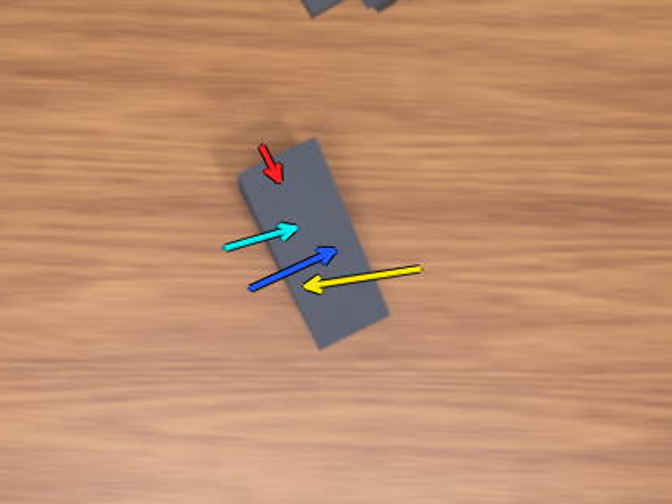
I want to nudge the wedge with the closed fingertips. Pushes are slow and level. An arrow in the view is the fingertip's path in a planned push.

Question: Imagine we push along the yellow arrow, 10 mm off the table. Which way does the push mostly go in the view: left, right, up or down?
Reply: left

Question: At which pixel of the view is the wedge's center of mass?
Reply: (303, 225)

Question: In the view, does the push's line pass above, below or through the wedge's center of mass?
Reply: Below it

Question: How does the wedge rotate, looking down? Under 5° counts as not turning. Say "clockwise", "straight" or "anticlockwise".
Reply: clockwise
